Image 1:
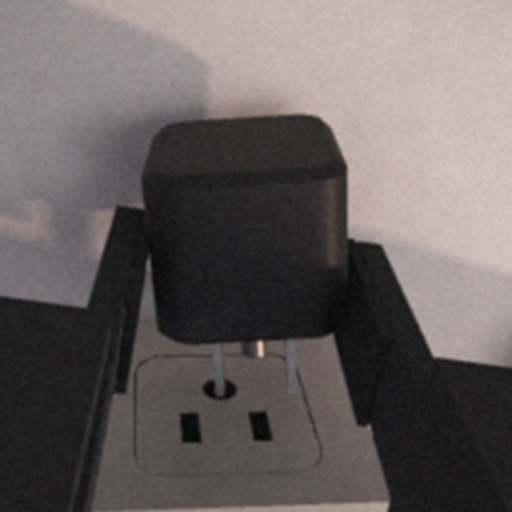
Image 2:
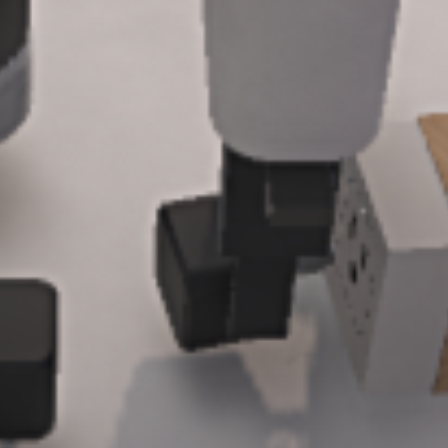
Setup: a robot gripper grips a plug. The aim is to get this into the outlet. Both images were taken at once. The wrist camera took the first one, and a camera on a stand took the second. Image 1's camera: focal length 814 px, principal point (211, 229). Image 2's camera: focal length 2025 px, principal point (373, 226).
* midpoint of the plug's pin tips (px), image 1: (255, 370)
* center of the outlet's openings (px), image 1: (222, 408)
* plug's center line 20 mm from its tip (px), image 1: (249, 273)
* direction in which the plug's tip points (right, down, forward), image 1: [0.07, 0.92, 0.39]
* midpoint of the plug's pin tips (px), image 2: (325, 249)
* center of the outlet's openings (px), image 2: (355, 256)
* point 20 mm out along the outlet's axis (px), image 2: (283, 261)
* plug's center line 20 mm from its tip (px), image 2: (255, 262)
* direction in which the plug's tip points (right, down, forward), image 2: [0.94, -0.18, 0.29]
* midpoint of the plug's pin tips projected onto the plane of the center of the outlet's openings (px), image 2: (349, 247)
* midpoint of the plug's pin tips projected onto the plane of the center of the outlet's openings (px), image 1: (252, 400)

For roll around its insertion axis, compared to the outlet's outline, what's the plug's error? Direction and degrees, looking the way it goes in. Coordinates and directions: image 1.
Clockwise 6°

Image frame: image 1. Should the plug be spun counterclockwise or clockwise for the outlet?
Counterclockwise

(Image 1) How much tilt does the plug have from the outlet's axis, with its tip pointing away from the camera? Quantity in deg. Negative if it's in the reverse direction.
-3

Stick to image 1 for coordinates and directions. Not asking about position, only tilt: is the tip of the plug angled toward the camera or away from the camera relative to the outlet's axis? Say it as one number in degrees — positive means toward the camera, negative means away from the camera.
3

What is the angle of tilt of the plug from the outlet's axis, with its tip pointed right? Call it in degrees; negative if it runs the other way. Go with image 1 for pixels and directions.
6

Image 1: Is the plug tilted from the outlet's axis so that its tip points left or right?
right

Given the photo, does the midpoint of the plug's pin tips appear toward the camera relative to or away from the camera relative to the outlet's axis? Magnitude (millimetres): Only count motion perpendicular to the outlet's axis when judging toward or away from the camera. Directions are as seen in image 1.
away, 3.2 mm

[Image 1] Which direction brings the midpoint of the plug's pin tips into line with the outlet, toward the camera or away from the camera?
toward

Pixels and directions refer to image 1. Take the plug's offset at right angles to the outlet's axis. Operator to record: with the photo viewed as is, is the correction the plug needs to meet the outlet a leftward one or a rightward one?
Leftward

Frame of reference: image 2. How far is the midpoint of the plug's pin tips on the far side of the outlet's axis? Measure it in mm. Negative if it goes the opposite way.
5.9

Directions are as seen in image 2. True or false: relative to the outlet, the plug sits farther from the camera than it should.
True
